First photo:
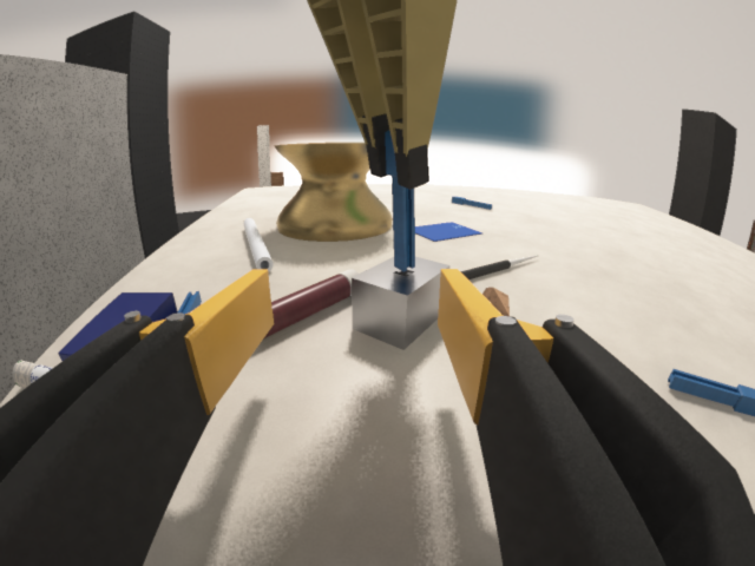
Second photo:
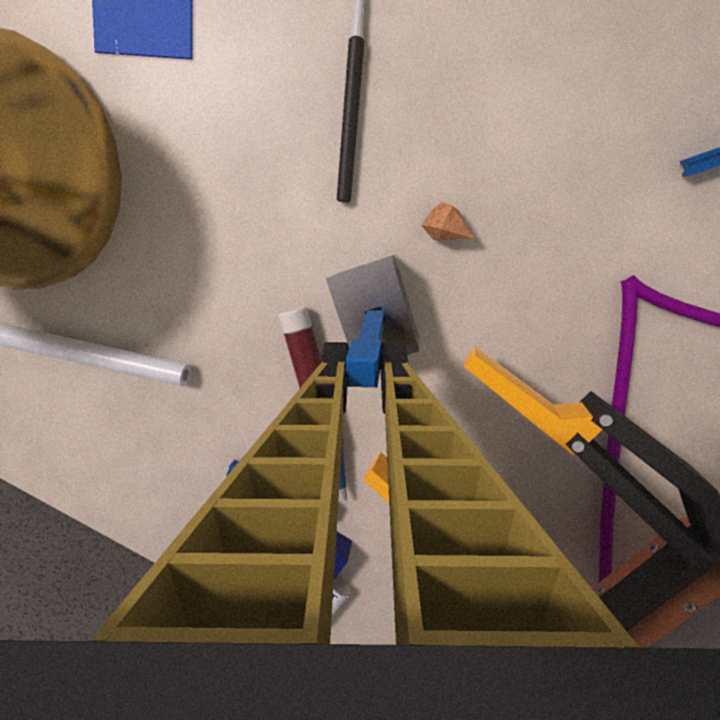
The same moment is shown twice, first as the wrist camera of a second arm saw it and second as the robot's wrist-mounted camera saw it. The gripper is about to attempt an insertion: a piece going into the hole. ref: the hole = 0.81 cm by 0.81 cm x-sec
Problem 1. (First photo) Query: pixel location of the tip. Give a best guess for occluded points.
[404, 267]
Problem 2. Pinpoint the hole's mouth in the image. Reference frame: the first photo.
[404, 272]
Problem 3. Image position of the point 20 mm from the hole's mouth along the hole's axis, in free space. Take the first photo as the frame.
[405, 233]
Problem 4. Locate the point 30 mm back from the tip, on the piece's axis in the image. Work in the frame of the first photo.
[403, 209]
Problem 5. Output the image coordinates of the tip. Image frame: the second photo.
[375, 318]
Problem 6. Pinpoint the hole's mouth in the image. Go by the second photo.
[375, 317]
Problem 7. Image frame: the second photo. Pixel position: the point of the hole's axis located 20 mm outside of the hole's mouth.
[370, 325]
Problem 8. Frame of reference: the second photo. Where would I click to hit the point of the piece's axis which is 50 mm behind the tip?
[366, 355]
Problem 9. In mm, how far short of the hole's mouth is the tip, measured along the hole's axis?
2.6 mm
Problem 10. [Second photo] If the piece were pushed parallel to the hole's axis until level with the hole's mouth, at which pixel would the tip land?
[375, 317]
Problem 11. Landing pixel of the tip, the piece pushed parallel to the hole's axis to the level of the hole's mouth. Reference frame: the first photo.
[404, 272]
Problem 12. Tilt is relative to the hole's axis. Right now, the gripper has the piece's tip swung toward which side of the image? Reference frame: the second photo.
Left
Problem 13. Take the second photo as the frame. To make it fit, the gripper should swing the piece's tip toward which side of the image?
Right
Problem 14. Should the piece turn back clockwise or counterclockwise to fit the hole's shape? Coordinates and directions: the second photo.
counterclockwise
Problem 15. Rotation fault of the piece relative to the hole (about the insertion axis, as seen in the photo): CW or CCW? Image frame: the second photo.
CW
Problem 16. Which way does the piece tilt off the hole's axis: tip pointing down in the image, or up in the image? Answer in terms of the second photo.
up
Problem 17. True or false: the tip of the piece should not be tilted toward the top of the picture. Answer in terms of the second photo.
True
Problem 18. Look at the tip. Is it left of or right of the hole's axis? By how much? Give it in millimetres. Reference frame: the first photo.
right, 0.2 mm
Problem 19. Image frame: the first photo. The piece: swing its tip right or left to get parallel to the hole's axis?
left
